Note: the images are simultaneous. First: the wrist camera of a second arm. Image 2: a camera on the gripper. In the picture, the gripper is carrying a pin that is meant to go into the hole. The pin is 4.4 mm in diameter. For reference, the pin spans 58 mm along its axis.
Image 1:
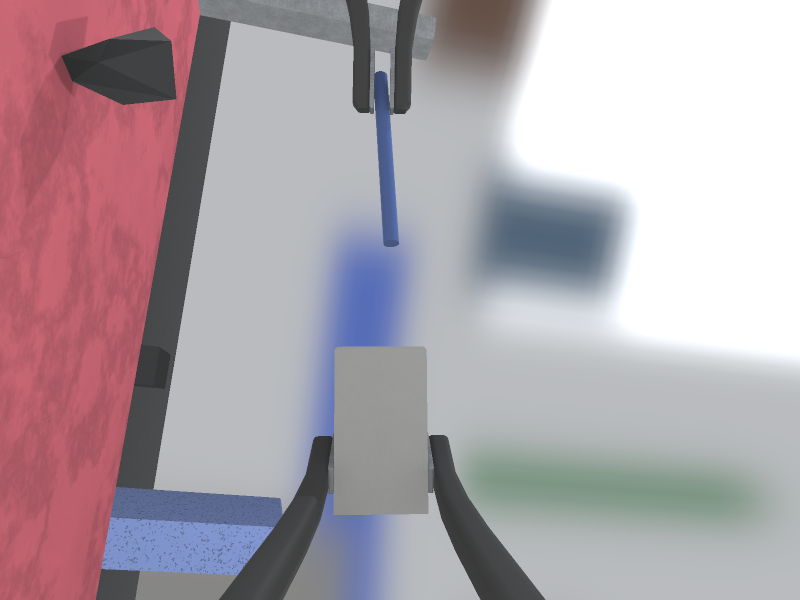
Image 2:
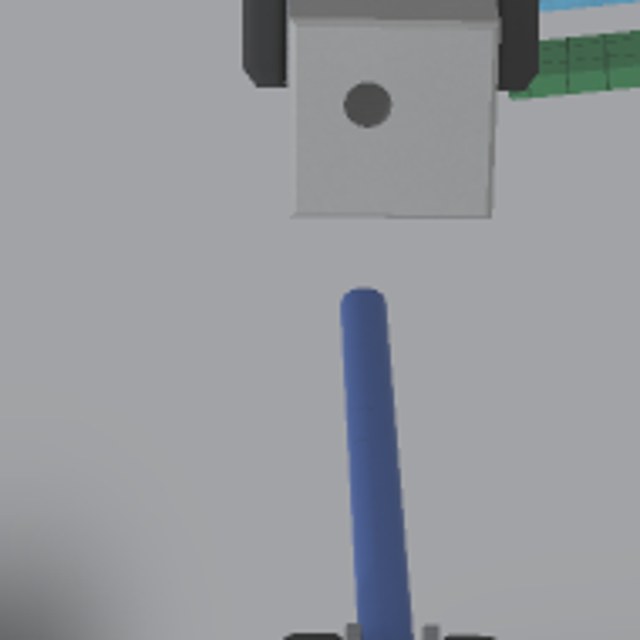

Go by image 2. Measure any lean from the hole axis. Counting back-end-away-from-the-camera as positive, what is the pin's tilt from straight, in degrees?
14.8 degrees
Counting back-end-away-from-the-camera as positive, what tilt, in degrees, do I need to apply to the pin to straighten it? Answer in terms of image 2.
-14.8 degrees
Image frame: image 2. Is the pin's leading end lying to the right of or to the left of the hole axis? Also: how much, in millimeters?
0 mm
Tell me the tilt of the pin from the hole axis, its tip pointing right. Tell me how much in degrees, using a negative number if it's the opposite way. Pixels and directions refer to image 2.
-2.8
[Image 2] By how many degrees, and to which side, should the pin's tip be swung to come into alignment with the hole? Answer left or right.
2.8 degrees, right
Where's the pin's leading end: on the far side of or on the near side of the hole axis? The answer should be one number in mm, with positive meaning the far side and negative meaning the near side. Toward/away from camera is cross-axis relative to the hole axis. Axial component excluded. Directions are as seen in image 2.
10
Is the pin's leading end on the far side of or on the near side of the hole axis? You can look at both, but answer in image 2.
Far side
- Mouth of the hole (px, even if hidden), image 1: [391, 347]
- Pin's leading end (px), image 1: [391, 243]
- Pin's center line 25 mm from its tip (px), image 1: [386, 166]
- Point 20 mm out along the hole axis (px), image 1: [391, 269]
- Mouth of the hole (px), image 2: [367, 105]
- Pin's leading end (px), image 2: [363, 305]
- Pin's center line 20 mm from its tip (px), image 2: [373, 452]
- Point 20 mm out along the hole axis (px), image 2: [367, 173]
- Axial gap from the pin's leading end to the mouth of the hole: 29 mm
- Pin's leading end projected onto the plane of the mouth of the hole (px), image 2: [364, 192]
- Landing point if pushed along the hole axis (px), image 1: [391, 349]
